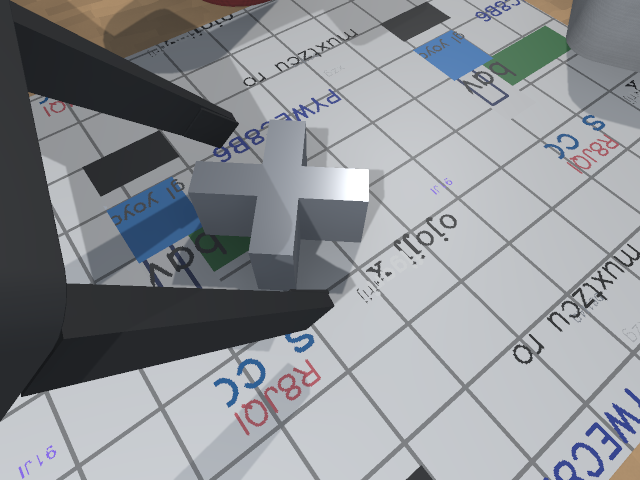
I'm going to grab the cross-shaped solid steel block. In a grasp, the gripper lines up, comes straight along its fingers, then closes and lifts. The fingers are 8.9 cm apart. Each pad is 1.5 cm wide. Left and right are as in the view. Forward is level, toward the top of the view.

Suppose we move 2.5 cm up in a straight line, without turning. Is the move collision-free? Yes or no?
Yes
